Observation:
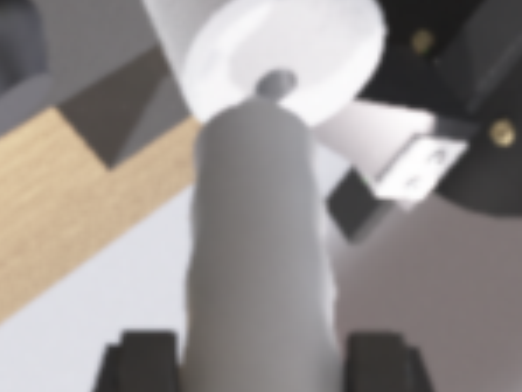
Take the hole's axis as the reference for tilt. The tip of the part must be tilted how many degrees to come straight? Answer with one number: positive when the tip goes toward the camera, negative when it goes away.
+19°

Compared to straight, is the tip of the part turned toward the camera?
No

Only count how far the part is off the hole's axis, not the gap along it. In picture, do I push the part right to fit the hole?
Yes

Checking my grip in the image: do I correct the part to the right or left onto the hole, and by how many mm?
Right, 4.6 mm

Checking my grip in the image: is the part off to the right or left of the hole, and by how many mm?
Left, 4.6 mm

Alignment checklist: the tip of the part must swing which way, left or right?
left

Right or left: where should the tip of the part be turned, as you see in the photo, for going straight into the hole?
left
